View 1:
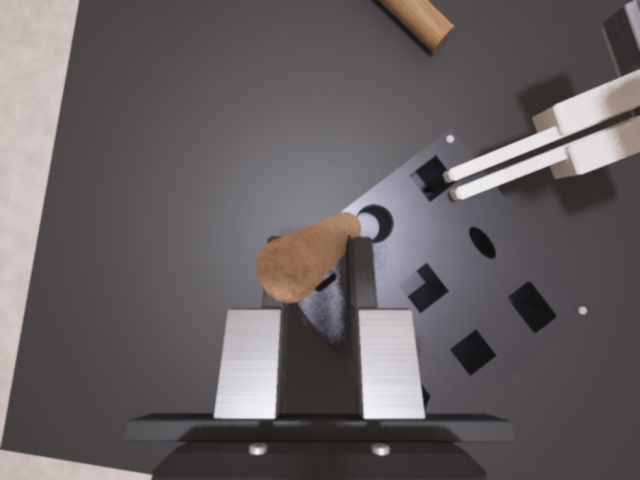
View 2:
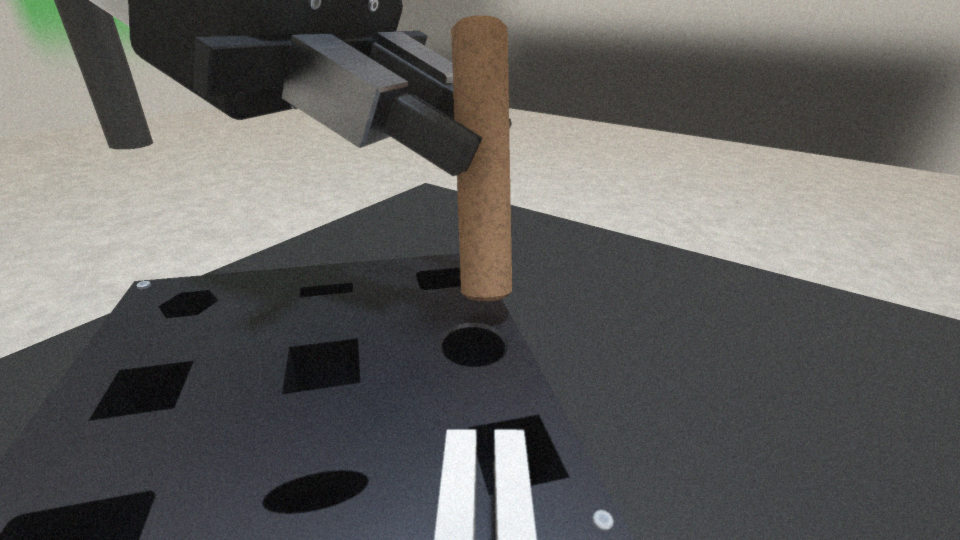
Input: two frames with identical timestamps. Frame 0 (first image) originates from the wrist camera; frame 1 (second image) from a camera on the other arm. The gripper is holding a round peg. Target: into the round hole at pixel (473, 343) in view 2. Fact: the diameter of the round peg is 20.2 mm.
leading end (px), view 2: (486, 295)

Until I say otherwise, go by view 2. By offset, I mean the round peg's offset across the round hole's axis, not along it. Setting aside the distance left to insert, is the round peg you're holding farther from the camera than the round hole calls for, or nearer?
Farther

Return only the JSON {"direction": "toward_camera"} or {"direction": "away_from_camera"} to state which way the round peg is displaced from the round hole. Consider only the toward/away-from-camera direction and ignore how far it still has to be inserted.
{"direction": "away_from_camera"}
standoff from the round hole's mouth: 8.7 mm
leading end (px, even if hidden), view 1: (345, 227)

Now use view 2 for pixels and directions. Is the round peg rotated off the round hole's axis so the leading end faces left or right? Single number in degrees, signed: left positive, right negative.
-4
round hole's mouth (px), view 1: (374, 223)
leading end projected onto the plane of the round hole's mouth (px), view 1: (344, 228)
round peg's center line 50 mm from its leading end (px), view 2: (483, 166)
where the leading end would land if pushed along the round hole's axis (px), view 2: (485, 314)
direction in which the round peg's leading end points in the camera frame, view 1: [0.27, -0.18, 0.95]
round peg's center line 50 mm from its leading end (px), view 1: (325, 242)
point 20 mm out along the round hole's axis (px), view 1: (380, 221)

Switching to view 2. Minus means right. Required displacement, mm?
4.1 mm
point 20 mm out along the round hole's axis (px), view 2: (475, 298)

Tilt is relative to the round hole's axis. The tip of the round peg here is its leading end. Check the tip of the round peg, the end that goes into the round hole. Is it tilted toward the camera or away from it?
Toward the camera

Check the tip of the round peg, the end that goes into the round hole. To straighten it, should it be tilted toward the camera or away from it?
Away from it

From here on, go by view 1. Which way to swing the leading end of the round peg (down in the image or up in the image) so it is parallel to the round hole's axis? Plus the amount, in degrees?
down, 11 deg

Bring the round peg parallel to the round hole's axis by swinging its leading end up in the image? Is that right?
no
